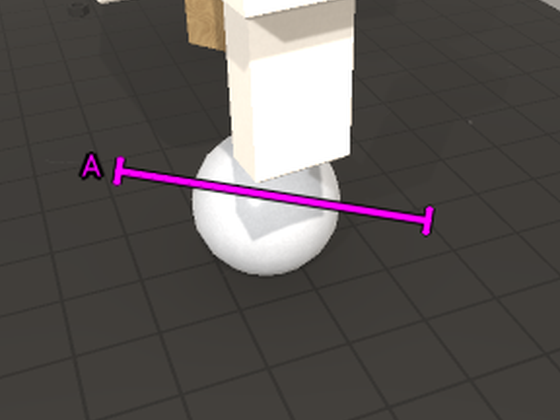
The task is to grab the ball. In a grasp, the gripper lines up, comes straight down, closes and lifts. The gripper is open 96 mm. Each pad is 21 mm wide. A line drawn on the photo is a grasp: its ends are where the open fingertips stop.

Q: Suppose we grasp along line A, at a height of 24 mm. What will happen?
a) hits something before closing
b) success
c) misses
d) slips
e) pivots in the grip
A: b
